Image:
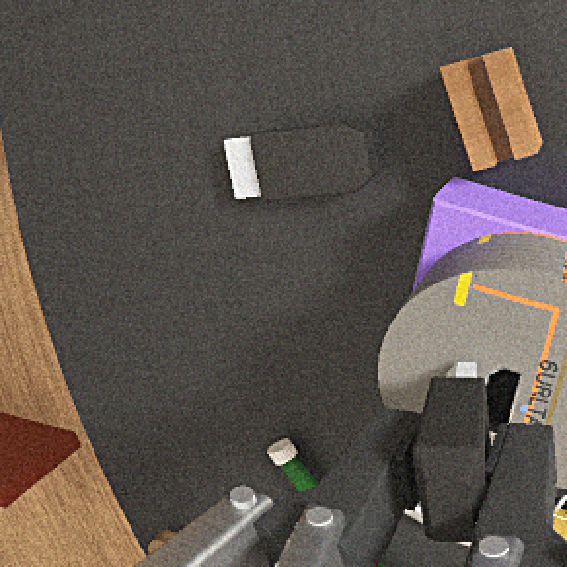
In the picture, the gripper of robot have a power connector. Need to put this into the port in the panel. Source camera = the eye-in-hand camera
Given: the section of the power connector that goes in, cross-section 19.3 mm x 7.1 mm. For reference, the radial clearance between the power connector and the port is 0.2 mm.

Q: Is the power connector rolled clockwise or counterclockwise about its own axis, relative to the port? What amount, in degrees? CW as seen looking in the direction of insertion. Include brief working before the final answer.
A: Across its tip, its midline runs from x=449, y=396 to x=478, y=396
Matched to the port, that would run from x=449, y=393 to x=478, y=400
So it's rolled about 16° counterclockwise
So: counterclockwise, 16°
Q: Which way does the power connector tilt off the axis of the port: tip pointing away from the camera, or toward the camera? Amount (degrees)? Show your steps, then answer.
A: If it were straight, the power connector would be seen about 33° from end-on
It's seen about 25° from end-on
Its rear end leans 33 - 25 = 8° toward the camera, so its tip points away from the camera
So: away, 8°
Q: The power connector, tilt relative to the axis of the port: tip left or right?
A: left
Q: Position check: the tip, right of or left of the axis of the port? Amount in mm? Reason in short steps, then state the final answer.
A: Tip at x=464, y=396, port at x=498, y=401
Gap along the axis ≈ 2.5 mm
Pushed straight in, it lands at x=465, y=391
Its miss has a component of 33.8 px left
Scale that way ≈ 4.1 px/mm
Offset = 33.8 / 4.1 = 8.2 mm
So: left, 8.2 mm
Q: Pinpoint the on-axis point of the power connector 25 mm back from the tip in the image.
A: x=458, y=444
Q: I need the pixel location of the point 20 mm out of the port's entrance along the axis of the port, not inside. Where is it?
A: x=486, y=445
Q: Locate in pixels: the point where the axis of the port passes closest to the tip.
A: x=496, y=406
